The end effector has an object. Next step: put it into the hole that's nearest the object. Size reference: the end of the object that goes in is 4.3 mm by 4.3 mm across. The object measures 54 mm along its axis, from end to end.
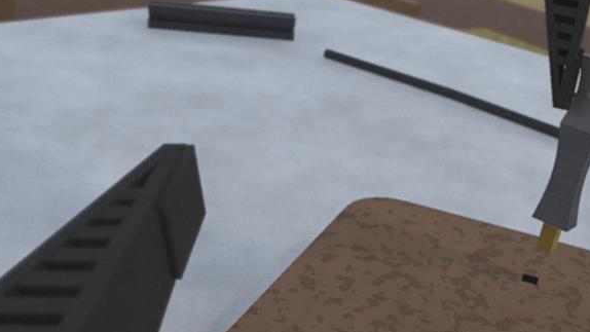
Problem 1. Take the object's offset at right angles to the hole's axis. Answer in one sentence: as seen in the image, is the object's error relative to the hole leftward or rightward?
Its error is rightward.
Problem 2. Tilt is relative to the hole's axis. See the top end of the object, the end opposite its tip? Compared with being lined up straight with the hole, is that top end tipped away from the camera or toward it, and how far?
Away from the camera, 5 degrees.
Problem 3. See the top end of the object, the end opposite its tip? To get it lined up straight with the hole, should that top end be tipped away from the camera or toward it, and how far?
Toward the camera, 5 degrees.
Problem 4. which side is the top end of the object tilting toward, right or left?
right
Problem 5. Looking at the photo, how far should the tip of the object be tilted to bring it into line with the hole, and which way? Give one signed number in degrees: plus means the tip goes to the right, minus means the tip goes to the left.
4°
